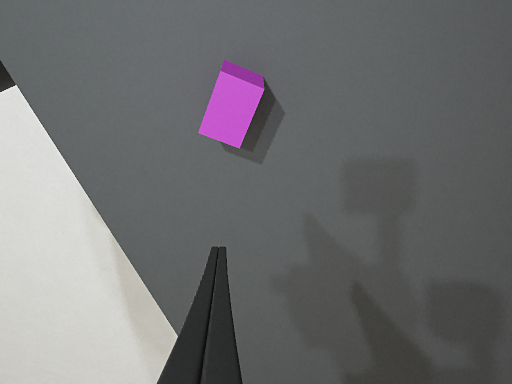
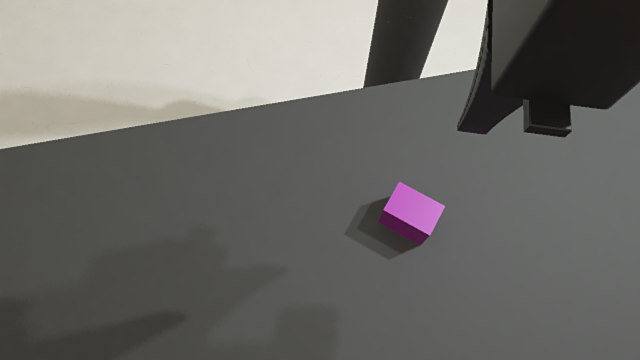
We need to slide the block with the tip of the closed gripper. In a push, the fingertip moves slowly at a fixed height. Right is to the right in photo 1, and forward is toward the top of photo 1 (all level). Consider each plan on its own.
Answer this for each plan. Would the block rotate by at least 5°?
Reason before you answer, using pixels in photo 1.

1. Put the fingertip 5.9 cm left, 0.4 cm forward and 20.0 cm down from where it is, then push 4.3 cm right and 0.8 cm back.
Center of mass: (231, 103)
Path: (161, 91) to (219, 101)
Looking along the push, its line passes 0.5 cm right of the center of mass.
Pushing on the right turns it counterclockwise.
Answer: Yes

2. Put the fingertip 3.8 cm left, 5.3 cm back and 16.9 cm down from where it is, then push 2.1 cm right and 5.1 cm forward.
Center of mass: (231, 103)
Path: (189, 177) to (213, 111)
Looking along the push, its line passes 1.0 cm left of the center of mass.
Pushing on the left turns it clockwise.
Answer: Yes

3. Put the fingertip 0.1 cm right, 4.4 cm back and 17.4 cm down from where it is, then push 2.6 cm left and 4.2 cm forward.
Center of mass: (231, 103)
Path: (240, 163) to (203, 109)
Looking along the push, its line passes 1.8 cm left of the center of mass.
Pushing on the left turns it clockwise.
Answer: Yes

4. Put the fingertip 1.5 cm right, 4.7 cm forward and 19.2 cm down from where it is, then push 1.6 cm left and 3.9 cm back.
Center of mass: (231, 103)
Path: (258, 33) to (236, 90)
The line of the push goes through the center of mass.
That leaves almost no lever to turn it.
Answer: No

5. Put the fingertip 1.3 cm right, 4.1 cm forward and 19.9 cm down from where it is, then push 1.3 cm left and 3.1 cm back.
Center of mass: (231, 103)
Path: (254, 40) to (238, 83)
The line of the push goes through the center of mass.
That leaves almost no lever to turn it.
Answer: No

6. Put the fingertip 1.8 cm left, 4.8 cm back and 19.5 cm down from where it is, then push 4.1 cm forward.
Center of mass: (231, 103)
Path: (217, 156) to (215, 108)
Looking along the push, its line passes 1.3 cm left of the center of mass.
Pushing on the left turns it clockwise.
Answer: Yes

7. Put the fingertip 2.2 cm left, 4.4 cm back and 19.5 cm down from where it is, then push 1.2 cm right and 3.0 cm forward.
Center of mass: (231, 103)
Path: (212, 151) to (225, 116)
The line of the push goes through the center of mass.
That leaves almost no lever to turn it.
Answer: No
